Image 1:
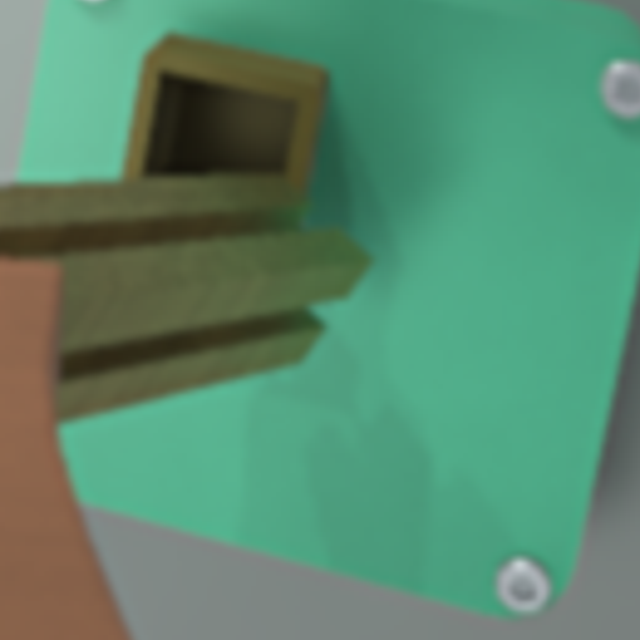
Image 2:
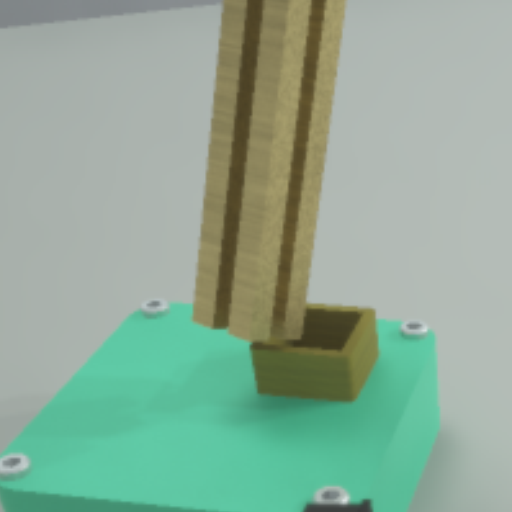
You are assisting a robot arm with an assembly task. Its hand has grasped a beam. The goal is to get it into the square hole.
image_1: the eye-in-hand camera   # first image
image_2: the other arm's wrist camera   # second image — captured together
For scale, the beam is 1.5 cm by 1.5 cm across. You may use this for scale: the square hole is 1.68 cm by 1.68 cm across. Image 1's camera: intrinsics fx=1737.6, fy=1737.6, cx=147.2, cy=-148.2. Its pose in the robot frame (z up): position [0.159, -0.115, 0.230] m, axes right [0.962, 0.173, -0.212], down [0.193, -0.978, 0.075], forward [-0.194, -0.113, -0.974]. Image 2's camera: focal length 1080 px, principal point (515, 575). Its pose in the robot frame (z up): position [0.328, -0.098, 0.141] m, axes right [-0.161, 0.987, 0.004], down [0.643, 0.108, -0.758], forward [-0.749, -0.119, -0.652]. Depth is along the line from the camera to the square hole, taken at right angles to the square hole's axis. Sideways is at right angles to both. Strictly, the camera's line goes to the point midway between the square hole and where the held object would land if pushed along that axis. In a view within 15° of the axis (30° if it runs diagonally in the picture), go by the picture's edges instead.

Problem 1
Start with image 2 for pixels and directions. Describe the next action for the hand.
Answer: Swing the beam's back end 16° to the left and 16° nearer to the camera, pivoting on its tip. Roll it 23° anticlockwise, as seen from its back end. Shift the beam 13.3 mm to the right and 6.6 mm further from the camera. Then push it straight in.

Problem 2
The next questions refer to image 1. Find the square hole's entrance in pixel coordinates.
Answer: (216, 154)

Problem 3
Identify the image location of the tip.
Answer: (289, 267)

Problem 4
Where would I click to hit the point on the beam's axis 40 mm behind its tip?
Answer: (101, 294)

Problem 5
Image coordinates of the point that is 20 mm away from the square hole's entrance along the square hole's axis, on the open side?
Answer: (183, 200)

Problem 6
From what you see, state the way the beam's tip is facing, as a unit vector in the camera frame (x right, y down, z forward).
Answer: [0.51, 0.14, 0.85]

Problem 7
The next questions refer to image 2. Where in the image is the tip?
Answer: (247, 330)

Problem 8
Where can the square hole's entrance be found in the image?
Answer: (314, 327)

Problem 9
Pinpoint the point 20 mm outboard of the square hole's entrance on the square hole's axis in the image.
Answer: (302, 235)

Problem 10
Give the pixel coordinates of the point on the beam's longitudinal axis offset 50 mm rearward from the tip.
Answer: (278, 57)

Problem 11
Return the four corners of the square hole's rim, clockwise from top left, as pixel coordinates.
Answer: (288, 306), (363, 312), (341, 350), (261, 344)

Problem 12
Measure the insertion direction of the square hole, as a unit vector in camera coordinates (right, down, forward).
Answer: [0.00, 0.76, 0.65]

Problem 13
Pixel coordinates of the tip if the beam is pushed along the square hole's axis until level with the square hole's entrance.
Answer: (250, 350)

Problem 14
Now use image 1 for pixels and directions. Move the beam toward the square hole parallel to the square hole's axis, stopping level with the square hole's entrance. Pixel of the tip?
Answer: (294, 256)
